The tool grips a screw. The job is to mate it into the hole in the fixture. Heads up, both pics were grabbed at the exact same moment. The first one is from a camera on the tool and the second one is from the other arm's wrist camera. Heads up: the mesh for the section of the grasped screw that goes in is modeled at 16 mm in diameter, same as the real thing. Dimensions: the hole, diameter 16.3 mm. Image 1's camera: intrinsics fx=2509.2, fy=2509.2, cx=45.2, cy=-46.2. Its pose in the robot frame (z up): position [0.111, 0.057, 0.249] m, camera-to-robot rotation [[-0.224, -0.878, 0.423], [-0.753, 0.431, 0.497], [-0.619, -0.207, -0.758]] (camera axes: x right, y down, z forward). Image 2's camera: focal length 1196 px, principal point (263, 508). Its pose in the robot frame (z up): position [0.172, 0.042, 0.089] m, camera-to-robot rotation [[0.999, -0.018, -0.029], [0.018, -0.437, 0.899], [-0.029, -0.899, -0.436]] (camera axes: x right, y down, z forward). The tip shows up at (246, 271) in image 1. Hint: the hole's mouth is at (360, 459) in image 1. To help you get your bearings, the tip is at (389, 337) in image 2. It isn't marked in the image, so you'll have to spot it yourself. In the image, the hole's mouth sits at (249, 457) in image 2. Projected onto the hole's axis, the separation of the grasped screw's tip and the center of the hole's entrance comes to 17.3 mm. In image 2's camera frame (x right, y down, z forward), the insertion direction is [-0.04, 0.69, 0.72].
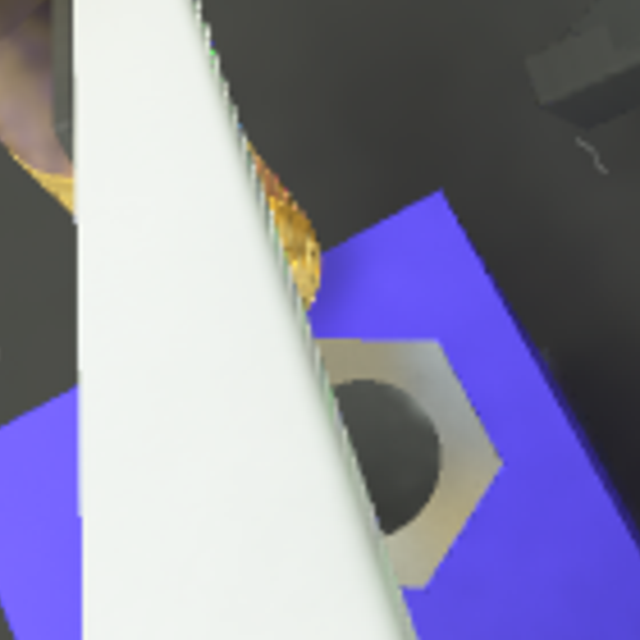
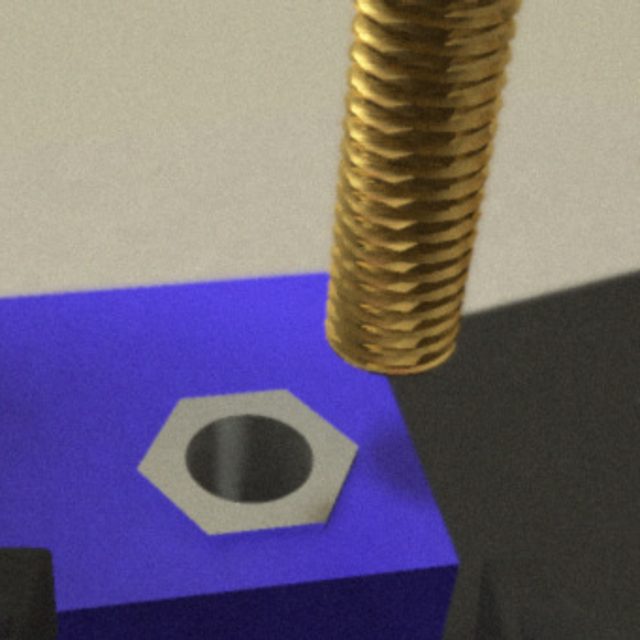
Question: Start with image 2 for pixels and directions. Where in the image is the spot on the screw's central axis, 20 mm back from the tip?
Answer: (410, 187)

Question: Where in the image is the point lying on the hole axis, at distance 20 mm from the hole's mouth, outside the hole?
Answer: (254, 331)

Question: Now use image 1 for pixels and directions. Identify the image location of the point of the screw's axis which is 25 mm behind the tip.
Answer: (172, 188)

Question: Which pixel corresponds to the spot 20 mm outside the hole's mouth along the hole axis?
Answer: (312, 408)

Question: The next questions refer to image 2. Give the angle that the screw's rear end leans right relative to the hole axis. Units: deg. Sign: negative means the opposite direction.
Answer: 0

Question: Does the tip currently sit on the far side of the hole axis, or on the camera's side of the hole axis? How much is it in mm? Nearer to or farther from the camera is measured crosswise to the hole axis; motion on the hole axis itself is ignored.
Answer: 4.6 mm to the far side

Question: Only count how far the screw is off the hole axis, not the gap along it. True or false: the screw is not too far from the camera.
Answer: False

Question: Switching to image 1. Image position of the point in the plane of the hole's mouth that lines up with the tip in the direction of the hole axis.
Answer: (290, 321)

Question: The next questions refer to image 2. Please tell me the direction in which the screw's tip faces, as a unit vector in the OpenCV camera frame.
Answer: [-0.03, 0.69, 0.72]

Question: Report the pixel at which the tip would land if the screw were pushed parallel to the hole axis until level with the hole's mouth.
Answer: (374, 444)
